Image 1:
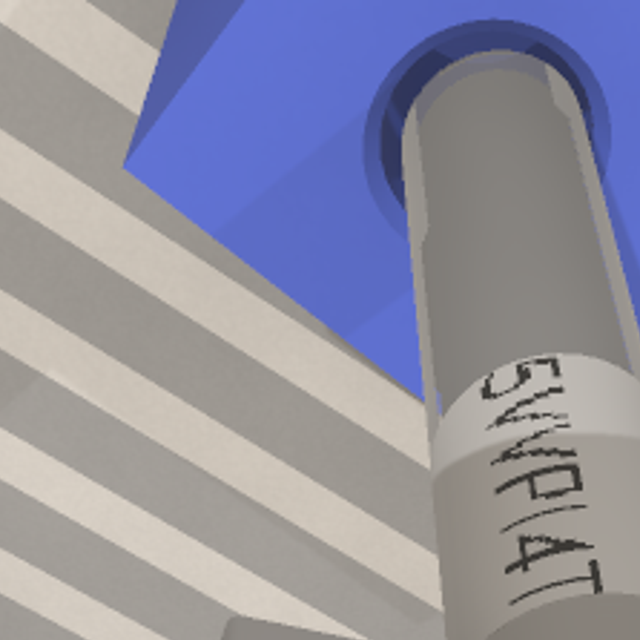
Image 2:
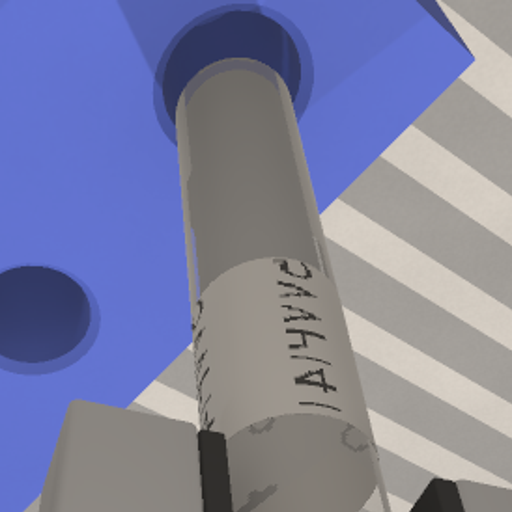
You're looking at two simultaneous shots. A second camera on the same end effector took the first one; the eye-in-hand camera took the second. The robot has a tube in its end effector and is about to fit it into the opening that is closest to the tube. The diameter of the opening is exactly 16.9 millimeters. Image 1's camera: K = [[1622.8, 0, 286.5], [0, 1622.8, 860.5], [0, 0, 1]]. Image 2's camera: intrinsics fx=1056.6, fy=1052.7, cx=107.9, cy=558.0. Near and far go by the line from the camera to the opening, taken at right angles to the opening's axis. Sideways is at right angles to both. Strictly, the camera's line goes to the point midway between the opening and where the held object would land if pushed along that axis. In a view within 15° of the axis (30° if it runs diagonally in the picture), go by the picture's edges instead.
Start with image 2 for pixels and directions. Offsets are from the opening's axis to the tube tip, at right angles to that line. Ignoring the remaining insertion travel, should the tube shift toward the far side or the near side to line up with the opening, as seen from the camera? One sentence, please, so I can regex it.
It should shift toward the near side.
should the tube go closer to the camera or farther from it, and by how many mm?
closer to the camera, 1.7 mm
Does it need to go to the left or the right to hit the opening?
right
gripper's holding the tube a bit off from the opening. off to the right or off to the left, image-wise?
to the left
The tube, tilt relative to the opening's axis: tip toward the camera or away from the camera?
Away
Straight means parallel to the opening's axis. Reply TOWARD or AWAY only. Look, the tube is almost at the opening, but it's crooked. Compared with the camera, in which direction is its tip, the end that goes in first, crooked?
AWAY
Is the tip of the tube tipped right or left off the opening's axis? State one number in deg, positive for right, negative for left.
+3.7
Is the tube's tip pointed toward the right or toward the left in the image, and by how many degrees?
Toward the right, 3.7°
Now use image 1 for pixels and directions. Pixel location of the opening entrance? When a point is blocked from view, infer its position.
(485, 149)
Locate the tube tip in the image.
(491, 138)
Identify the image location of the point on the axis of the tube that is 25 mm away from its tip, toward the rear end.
(520, 306)
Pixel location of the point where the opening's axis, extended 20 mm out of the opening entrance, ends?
(486, 274)
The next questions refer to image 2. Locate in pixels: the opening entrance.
(233, 88)
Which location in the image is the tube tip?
(232, 112)
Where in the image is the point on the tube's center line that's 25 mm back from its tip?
(250, 223)
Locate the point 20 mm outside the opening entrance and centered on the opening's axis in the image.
(260, 172)
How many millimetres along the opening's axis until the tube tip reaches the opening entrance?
2.3 mm
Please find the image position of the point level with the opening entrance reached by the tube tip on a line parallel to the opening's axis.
(230, 103)
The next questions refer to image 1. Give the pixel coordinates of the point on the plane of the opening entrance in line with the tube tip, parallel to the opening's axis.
(490, 125)
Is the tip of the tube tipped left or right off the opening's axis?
Left
